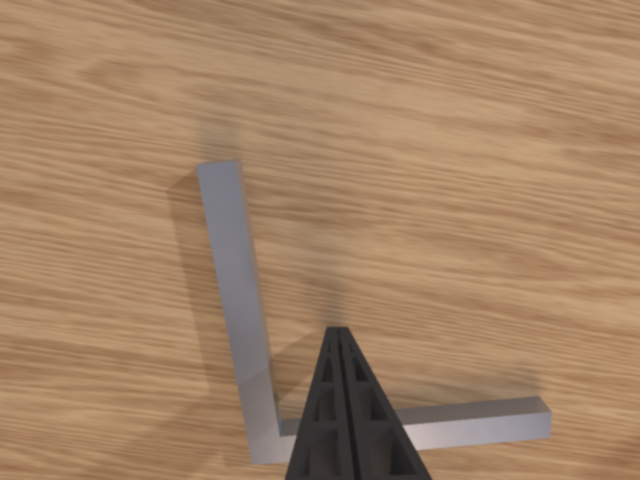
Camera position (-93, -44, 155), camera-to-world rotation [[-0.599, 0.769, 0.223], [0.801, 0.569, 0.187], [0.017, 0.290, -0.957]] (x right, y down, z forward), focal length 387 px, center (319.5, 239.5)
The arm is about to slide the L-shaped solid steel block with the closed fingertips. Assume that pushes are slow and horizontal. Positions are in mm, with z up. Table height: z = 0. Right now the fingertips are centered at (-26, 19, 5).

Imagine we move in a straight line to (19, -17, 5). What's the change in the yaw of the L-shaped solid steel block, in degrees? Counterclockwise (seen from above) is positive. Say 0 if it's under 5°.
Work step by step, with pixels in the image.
The push goes from (337, 339) to (212, 369).
In the image, it goes mostly left.
The center of mass is at (329, 376).
The push's line passes above the center of mass.
Pushing left, above the center of mass, turns it counterclockwise.
Answer: 7

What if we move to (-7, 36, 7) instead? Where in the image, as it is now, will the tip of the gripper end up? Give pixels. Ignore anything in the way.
(342, 392)

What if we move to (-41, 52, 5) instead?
(415, 354)
